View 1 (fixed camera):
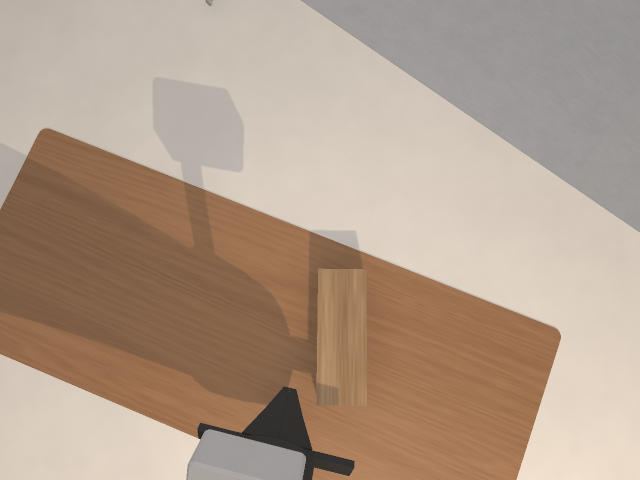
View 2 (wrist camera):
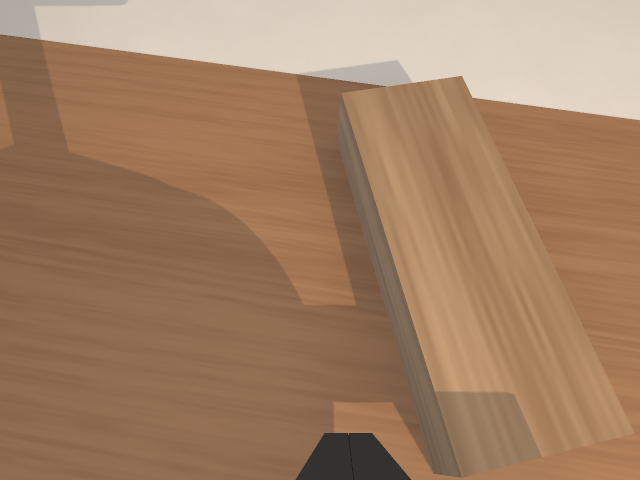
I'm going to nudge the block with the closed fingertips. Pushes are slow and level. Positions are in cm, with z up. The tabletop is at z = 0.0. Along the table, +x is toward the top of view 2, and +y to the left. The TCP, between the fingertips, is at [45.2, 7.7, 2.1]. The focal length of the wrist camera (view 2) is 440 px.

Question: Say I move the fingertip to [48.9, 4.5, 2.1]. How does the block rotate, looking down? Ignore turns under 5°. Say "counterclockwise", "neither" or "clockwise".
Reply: counterclockwise

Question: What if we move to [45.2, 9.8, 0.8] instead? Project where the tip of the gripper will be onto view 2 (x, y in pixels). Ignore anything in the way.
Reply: [267, 451]

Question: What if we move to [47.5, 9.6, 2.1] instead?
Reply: [274, 359]

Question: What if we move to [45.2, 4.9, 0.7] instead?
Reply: [442, 451]

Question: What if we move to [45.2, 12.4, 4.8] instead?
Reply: [110, 449]

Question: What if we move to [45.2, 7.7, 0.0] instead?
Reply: [341, 452]
